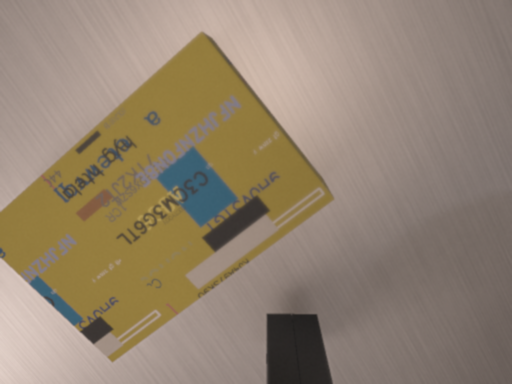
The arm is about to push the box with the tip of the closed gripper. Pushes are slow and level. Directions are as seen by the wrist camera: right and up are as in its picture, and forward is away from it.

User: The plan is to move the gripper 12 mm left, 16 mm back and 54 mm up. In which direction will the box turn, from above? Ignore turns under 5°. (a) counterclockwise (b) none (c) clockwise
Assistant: a

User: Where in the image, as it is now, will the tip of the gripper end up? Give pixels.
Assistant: (252, 163)

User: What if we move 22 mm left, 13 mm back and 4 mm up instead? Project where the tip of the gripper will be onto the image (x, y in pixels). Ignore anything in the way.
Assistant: (218, 338)
